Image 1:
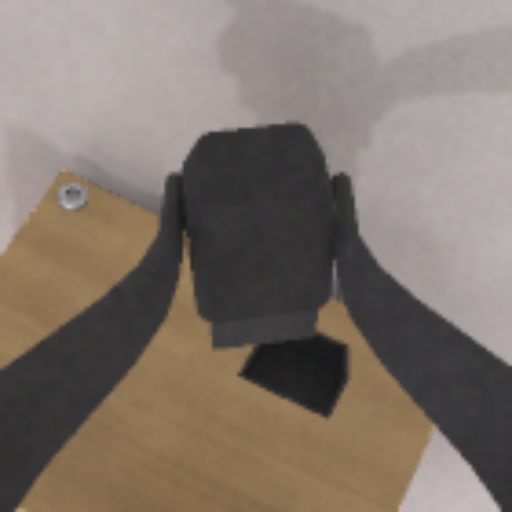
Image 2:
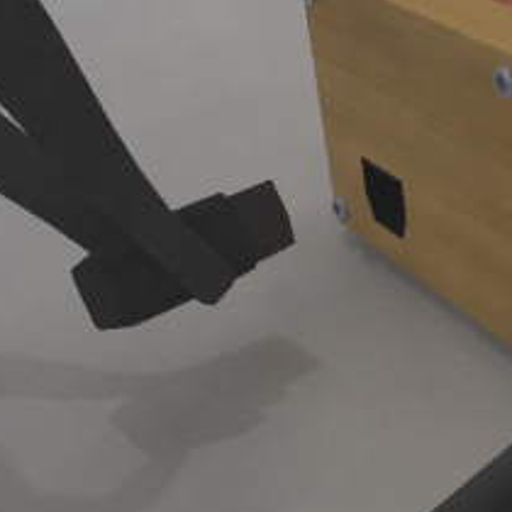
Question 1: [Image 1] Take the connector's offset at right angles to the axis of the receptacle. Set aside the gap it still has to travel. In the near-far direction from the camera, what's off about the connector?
It's too near the camera.
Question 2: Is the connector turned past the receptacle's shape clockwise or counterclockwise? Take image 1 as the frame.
counterclockwise
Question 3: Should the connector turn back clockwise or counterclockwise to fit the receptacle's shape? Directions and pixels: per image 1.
clockwise
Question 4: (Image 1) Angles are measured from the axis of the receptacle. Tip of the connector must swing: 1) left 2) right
1
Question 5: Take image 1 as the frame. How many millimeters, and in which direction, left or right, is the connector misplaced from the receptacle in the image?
9.6 mm, left
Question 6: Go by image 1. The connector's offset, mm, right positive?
-9.6 mm
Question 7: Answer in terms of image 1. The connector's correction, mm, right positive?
9.6 mm
